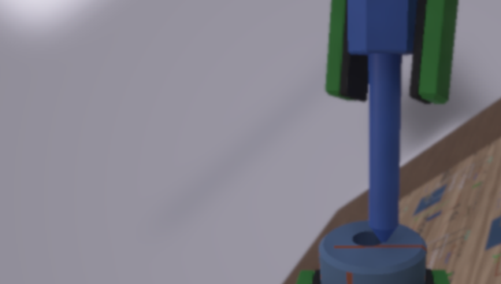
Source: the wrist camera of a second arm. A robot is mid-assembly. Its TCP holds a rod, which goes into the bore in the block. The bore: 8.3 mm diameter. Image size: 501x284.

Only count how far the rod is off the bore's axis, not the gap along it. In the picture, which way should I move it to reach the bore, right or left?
left

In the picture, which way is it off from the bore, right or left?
right

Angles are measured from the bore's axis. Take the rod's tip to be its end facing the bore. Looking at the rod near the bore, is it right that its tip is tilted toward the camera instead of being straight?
Yes

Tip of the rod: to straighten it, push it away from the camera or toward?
Away

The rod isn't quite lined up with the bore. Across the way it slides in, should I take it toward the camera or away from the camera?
away

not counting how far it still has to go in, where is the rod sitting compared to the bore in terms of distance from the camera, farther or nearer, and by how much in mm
nearer, 2 mm

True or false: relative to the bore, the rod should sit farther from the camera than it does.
True
